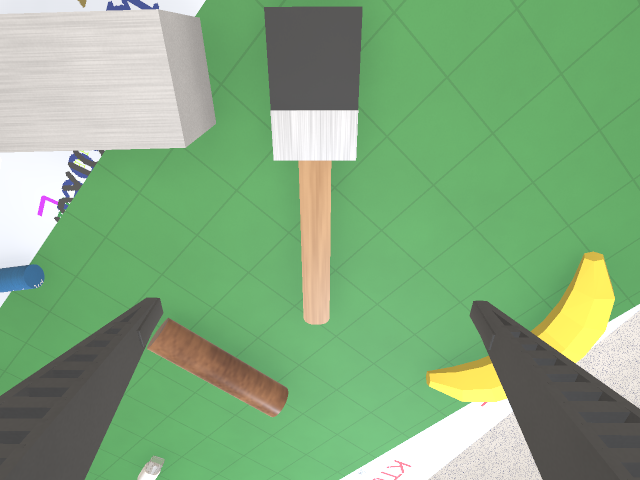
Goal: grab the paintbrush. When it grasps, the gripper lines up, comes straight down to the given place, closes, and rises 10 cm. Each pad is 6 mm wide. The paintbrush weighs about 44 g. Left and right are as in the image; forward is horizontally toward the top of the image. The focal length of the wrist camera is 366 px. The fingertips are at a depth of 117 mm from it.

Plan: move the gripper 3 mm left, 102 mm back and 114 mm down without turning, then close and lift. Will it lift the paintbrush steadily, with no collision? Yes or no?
No

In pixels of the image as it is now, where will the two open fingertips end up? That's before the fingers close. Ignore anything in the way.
(246, 317) and (382, 318)

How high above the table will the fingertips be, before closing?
2 mm
